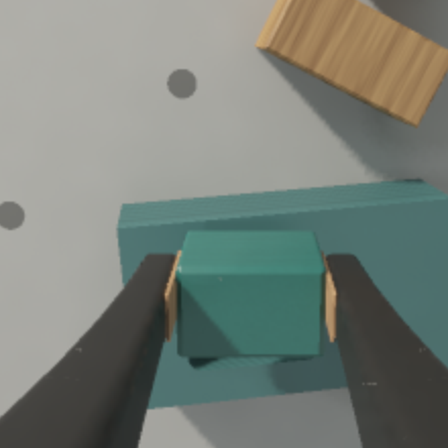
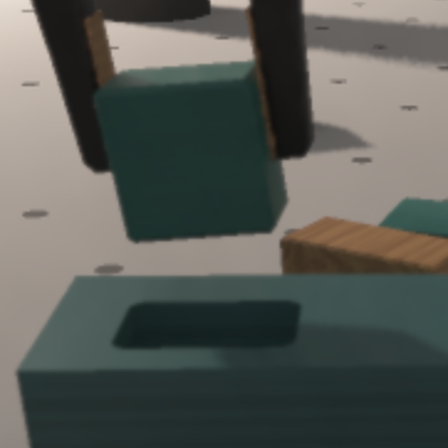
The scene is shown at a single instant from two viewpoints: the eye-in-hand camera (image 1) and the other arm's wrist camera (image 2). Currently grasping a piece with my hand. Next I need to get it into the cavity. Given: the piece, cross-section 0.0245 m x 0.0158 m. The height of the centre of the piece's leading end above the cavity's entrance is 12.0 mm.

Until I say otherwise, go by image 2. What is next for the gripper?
Swing the piece's rear end 6 degrees to the right, pivoting on its leading end. Roll it 4 degrees anticlockwise, as seen from its rear end. Shift the piece 1.7 mm to the left and 14.8 mm toward the viewer. Then guide it straight in.
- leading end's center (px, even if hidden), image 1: (251, 269)
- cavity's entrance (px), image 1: (253, 321)
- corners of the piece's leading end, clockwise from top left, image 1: (192, 234), (310, 235), (308, 304), (193, 303)
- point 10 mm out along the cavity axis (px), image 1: (258, 338)
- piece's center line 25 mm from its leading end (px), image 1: (250, 313)
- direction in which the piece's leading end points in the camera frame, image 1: [-0.01, -0.26, 0.97]
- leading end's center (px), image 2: (211, 224)
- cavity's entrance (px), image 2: (210, 323)
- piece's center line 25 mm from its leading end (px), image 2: (181, 76)
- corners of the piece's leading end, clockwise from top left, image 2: (155, 216), (283, 207), (270, 233), (134, 243)
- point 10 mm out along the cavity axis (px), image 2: (204, 266)
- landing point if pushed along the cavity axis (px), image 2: (217, 290)
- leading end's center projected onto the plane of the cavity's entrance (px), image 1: (245, 253)
